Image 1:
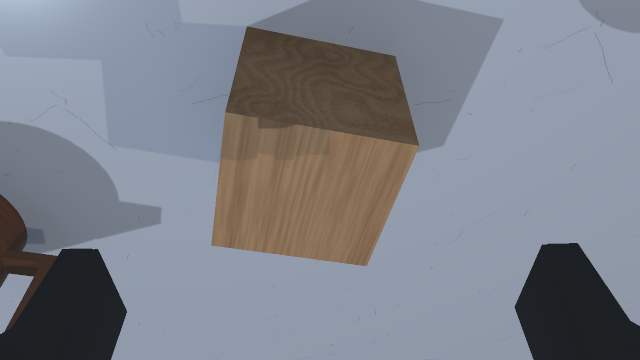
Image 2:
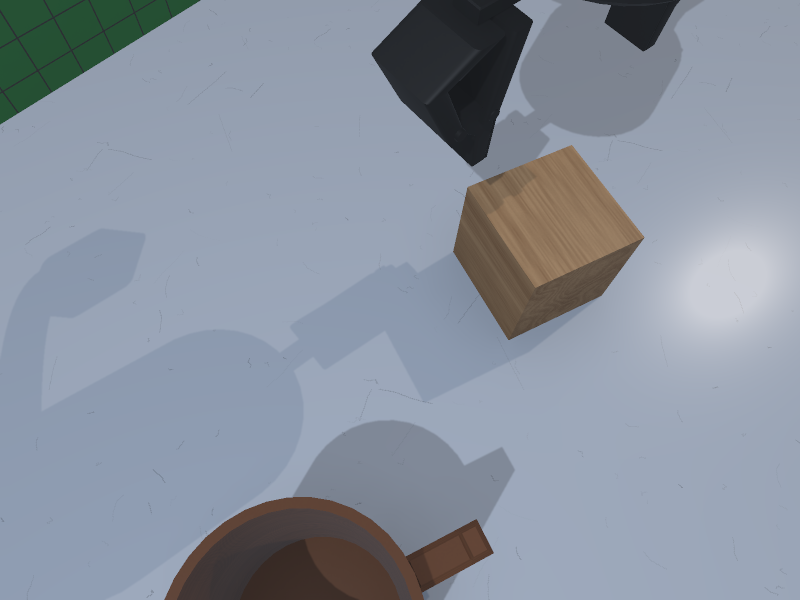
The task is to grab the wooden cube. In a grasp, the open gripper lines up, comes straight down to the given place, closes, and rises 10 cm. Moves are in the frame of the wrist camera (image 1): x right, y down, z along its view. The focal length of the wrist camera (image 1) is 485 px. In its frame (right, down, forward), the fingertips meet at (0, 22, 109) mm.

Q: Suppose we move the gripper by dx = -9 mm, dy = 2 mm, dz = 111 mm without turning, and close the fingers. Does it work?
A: No

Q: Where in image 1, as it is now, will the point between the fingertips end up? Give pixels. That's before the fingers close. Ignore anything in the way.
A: (301, 232)
